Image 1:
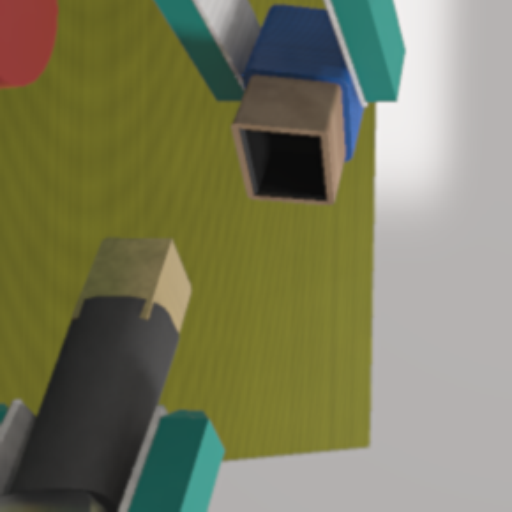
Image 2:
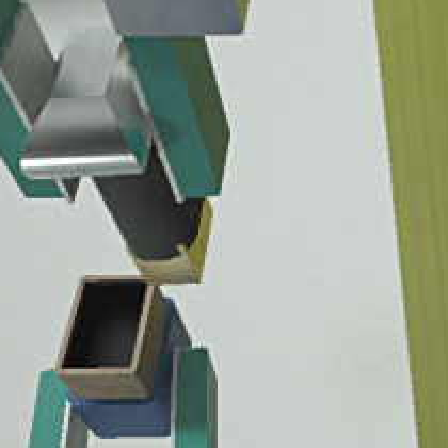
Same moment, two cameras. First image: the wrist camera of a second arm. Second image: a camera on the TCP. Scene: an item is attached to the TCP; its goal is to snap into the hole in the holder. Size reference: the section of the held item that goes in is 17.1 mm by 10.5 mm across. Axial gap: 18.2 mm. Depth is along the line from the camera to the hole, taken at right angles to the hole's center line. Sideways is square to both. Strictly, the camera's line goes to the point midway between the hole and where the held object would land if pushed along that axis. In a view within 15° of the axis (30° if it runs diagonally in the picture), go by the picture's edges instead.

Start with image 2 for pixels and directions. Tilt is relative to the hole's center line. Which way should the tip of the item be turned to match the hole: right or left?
Left
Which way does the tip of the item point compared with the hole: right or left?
Right
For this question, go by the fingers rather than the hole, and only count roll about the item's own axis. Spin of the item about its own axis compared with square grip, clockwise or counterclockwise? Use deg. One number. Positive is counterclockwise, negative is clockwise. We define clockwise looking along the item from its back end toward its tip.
0
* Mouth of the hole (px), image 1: (286, 167)
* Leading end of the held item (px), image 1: (150, 263)
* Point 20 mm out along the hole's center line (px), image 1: (257, 260)
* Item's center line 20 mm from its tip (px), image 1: (111, 378)
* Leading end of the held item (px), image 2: (182, 249)
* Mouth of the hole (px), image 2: (106, 322)
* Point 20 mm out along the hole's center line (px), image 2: (77, 273)
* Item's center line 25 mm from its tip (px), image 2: (143, 173)
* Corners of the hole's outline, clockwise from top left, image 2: (87, 282), (145, 282), (127, 364), (64, 365)
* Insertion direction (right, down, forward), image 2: [0.00, 0.63, 0.77]
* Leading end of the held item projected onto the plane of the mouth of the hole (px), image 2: (201, 294)
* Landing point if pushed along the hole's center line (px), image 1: (186, 178)
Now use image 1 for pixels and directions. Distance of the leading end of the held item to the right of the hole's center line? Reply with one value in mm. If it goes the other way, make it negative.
-16
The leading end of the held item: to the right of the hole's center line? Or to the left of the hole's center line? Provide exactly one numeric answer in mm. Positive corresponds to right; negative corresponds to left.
-16
